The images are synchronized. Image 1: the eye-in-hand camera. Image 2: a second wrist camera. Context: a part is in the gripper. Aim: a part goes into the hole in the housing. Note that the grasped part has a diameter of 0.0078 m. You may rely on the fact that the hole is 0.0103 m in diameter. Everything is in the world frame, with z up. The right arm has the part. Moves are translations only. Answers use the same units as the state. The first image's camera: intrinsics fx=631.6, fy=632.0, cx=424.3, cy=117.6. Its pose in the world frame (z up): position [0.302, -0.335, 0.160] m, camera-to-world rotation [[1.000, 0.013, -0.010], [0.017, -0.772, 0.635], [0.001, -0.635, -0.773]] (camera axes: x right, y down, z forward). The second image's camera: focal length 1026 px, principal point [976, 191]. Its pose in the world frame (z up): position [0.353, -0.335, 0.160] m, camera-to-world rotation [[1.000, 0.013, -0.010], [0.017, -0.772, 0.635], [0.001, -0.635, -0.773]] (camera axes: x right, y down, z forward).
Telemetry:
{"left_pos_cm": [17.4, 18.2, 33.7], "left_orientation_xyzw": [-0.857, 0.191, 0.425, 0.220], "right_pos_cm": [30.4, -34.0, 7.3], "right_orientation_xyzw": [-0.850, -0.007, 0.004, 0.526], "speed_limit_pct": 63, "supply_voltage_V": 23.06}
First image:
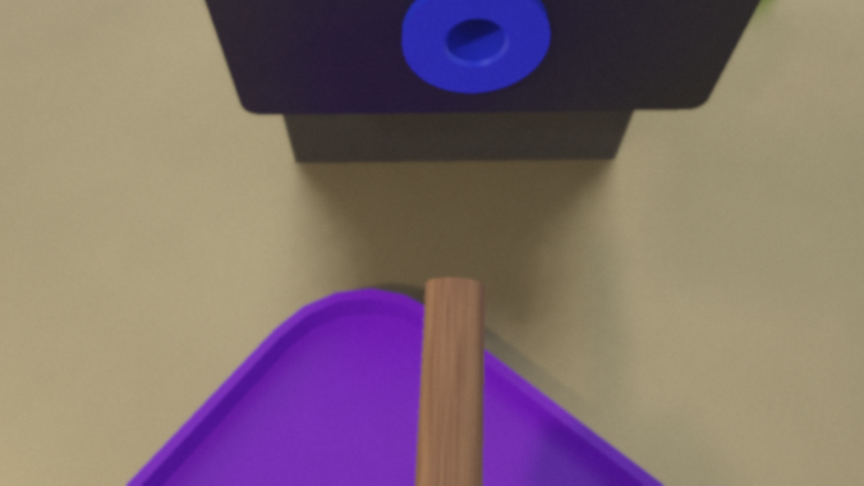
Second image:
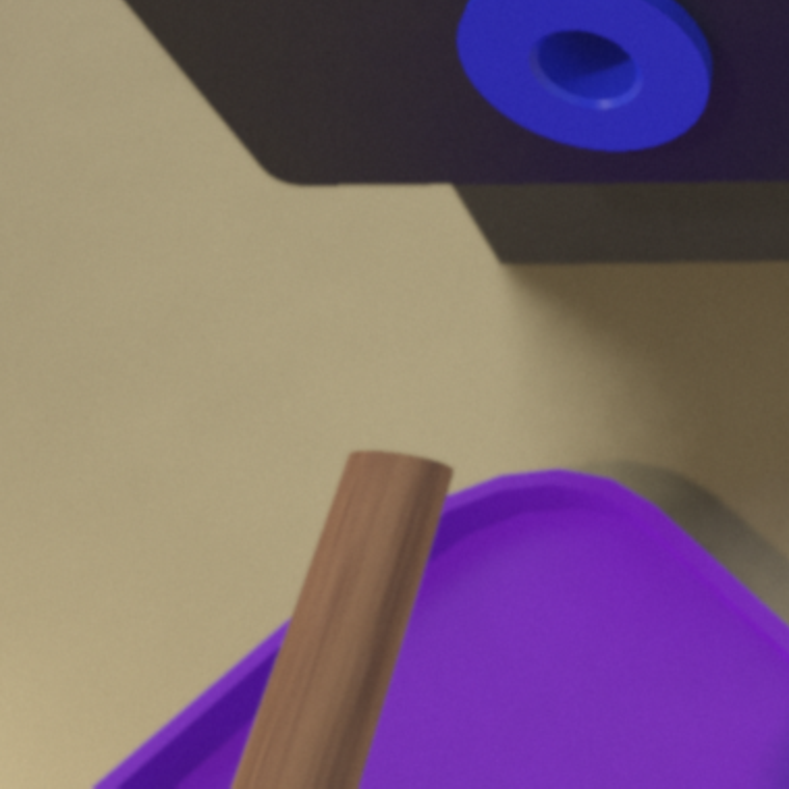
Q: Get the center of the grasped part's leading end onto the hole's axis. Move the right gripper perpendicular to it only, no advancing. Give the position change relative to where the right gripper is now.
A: [0.6, 0.0, 0.2]
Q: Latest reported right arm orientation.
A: [-0.850, -0.007, 0.004, 0.526]
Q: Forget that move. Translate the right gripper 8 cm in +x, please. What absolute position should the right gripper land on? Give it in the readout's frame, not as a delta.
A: [38.4, -34.0, 7.3]
